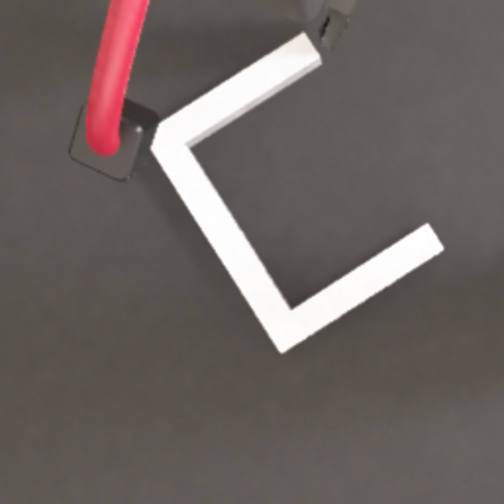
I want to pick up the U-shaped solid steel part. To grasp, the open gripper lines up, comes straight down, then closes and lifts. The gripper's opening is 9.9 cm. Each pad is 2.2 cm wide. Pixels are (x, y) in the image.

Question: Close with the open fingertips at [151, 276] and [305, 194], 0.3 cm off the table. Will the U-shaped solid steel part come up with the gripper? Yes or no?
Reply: Yes
